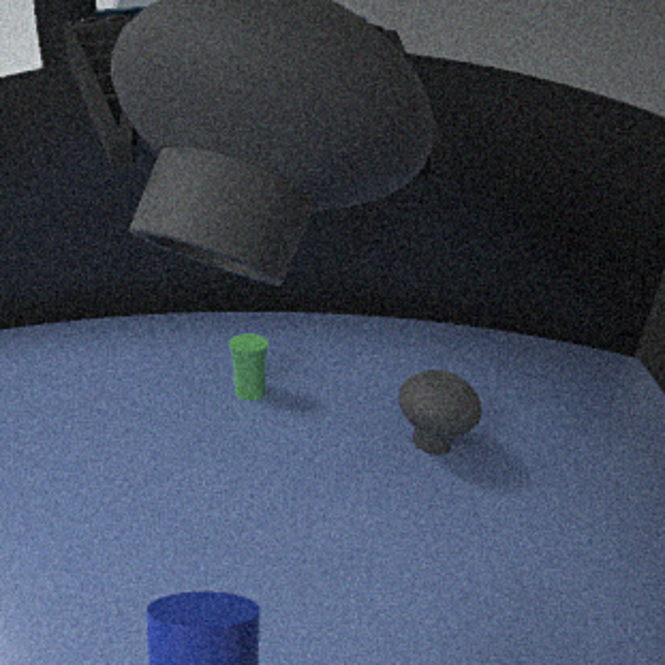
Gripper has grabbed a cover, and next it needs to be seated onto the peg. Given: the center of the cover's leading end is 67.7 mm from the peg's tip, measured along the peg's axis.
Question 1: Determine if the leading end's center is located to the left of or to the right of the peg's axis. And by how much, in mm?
1.5 mm right
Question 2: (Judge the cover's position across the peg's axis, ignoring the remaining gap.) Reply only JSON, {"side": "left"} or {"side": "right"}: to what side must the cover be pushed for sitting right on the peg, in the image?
{"side": "left"}
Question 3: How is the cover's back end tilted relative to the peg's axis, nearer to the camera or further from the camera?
Nearer
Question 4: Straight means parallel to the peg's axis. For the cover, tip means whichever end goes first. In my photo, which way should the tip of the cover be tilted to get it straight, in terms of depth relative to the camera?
Toward the camera
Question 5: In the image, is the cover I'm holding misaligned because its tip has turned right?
No
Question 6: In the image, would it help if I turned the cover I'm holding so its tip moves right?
Yes
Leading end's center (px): (205, 256)
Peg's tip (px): (203, 607)
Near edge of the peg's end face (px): (203, 627)
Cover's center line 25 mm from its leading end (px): (254, 140)
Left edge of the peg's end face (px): (146, 608)
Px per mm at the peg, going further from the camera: 1.6
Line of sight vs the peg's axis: 71.7°
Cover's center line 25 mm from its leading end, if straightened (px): (201, 136)
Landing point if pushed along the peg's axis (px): (210, 610)
